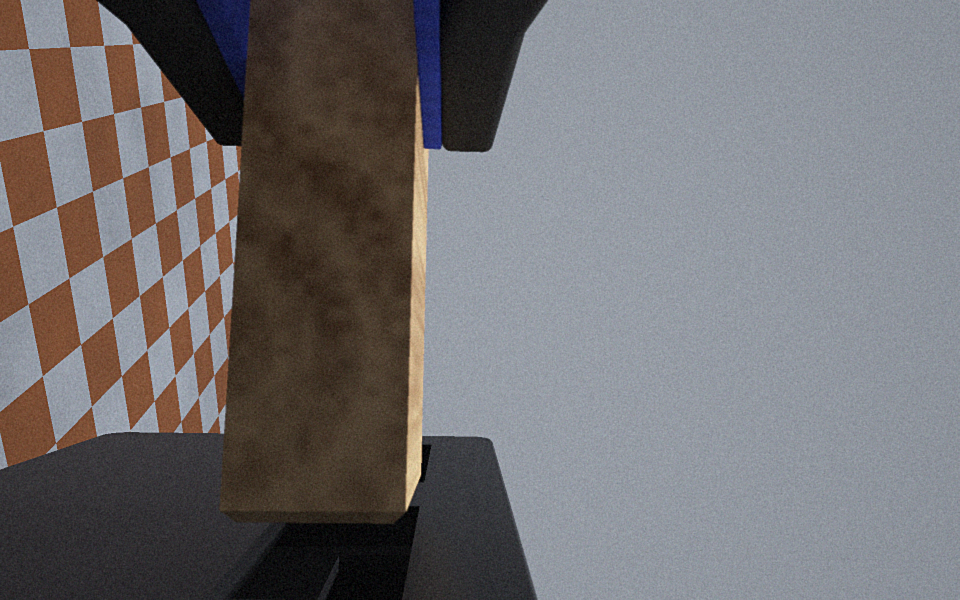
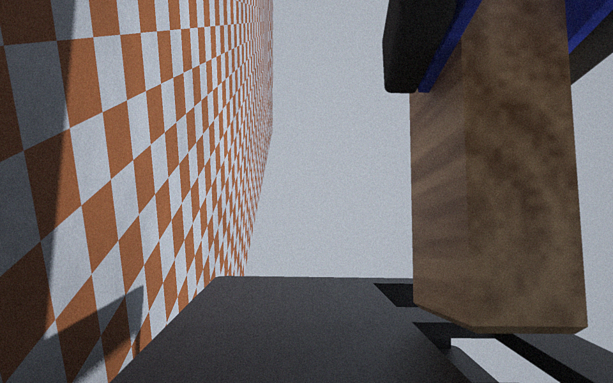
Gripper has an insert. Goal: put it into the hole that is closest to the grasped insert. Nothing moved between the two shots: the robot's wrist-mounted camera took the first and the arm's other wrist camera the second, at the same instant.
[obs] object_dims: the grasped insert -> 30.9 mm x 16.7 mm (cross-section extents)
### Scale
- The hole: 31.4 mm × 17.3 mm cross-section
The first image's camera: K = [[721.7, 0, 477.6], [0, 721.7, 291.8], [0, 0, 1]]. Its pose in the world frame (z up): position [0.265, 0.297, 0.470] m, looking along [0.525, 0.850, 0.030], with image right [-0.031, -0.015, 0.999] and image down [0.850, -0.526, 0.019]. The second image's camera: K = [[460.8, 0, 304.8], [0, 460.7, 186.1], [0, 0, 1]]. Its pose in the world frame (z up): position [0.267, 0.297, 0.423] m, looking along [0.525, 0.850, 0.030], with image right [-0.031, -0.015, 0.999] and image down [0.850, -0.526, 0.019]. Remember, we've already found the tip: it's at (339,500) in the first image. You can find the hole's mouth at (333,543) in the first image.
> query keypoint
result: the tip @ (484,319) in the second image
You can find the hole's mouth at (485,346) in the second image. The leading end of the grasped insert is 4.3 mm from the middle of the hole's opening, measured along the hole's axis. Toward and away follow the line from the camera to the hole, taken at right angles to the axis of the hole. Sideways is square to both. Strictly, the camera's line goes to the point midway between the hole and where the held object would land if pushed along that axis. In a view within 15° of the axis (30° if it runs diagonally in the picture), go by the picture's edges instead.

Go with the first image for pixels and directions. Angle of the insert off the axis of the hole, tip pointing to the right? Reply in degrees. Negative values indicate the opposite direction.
-1
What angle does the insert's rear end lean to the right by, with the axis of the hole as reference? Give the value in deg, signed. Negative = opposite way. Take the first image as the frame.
+1
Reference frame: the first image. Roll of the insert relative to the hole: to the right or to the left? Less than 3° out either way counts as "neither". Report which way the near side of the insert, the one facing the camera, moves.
neither
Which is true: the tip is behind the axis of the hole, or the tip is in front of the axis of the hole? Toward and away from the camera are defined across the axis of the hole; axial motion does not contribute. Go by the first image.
Behind
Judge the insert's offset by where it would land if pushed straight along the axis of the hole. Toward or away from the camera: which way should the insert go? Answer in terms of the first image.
Toward the camera
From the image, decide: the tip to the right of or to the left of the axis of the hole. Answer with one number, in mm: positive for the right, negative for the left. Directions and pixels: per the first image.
+0.5
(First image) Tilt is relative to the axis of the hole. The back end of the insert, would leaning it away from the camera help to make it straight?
No
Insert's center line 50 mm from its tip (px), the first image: (355,73)
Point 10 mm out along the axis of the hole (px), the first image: (335,451)
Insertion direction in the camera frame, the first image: [-0.02, 1.00, -0.03]
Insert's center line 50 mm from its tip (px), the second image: (473,47)
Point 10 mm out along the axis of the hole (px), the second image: (486,287)
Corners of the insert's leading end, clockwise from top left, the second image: (420,308), (490,309), (575,334), (477,333)
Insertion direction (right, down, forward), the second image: [-0.02, 1.00, -0.03]
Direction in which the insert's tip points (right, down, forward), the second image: [-0.01, 0.99, -0.14]
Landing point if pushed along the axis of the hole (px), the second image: (484,344)
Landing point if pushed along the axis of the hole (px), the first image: (338,539)
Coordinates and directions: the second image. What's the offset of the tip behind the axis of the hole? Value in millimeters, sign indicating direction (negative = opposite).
+1.3
